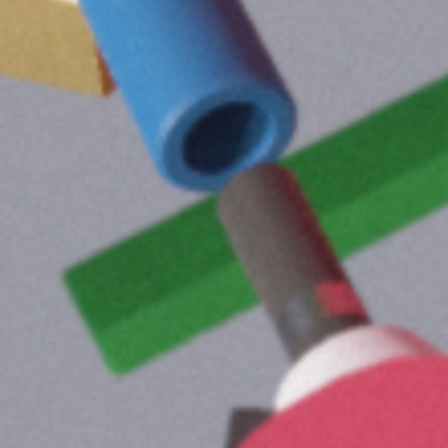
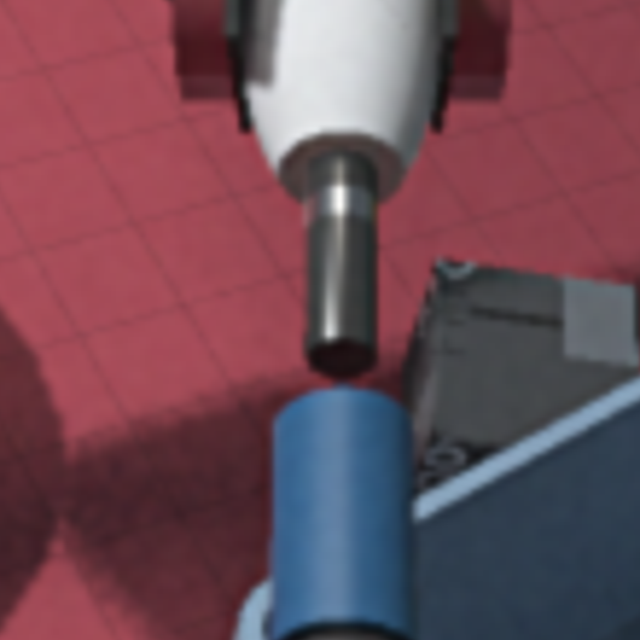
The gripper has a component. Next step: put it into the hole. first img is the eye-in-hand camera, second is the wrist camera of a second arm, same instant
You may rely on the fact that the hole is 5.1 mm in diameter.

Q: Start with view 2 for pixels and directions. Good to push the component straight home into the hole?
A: Yes. It's lined up and straight, so slide it straight in.
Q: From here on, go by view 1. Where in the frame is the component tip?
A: [256, 194]
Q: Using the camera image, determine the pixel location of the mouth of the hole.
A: [228, 139]
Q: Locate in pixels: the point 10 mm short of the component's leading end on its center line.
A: [323, 324]
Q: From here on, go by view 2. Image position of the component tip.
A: [341, 359]
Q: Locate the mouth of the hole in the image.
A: [344, 424]
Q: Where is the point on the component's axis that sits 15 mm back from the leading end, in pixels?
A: [341, 165]
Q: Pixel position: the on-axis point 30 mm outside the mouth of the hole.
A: [344, 42]
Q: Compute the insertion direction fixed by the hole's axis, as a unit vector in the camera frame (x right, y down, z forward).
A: [0.00, 0.84, -0.54]
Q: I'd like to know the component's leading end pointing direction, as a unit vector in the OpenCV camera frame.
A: [0.00, 0.84, -0.54]
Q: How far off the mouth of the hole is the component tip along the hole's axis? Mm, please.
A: 4.6 mm
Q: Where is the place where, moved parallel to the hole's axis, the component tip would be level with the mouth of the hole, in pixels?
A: [341, 423]
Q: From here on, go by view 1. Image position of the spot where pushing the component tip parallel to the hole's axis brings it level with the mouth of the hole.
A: [227, 137]
